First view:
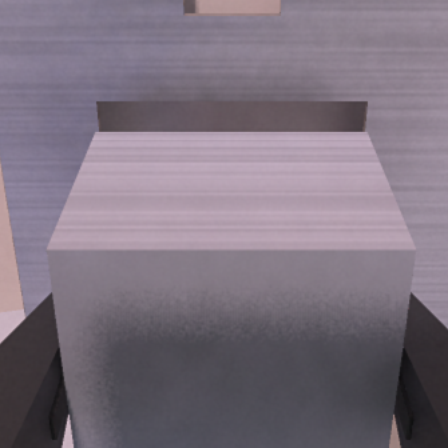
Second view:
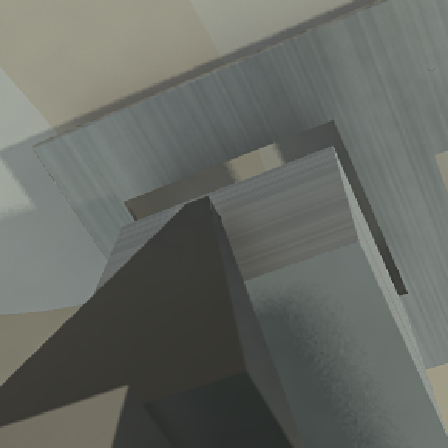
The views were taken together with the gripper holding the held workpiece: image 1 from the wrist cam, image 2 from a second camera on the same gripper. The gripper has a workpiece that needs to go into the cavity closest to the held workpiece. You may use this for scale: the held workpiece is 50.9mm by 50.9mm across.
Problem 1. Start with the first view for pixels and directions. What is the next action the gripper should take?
It's lined up and straight, so push it straight in.
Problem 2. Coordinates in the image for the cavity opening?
[232, 212]
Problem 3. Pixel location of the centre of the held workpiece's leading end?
[231, 240]
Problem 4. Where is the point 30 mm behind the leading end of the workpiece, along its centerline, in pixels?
[231, 377]
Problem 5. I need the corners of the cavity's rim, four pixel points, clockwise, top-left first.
[96, 101], [367, 101], [348, 308], [115, 308]
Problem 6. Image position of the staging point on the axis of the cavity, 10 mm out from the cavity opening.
[232, 245]
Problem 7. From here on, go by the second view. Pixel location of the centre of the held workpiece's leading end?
[270, 272]
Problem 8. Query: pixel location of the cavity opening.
[270, 249]
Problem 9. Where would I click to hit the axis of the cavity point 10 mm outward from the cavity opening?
[271, 278]
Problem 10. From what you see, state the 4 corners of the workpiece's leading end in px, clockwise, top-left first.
[122, 226], [332, 145], [407, 315], [218, 377]
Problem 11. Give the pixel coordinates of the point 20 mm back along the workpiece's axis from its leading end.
[271, 345]
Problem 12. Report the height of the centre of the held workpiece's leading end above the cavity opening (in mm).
8.3 mm
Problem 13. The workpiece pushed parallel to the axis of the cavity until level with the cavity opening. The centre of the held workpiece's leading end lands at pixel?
[269, 249]
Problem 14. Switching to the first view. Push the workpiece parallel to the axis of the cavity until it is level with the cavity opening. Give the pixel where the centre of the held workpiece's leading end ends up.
[231, 214]
